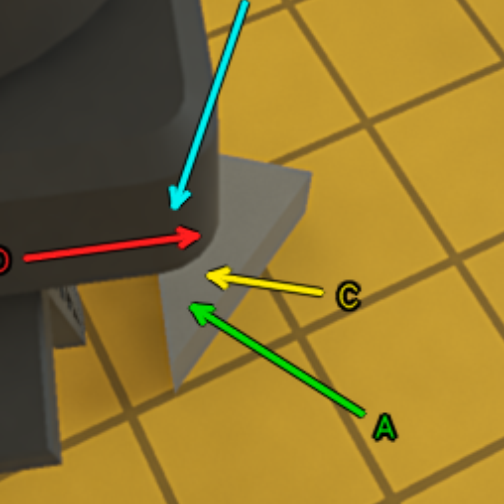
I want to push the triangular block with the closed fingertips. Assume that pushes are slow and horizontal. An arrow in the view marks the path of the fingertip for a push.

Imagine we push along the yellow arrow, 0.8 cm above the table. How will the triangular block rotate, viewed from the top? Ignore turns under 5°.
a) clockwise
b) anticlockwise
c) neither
a

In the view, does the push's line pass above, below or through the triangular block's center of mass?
Below it

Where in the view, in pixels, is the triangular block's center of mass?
(209, 240)

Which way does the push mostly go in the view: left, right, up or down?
left

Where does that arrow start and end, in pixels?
From (320, 292) to (210, 275)
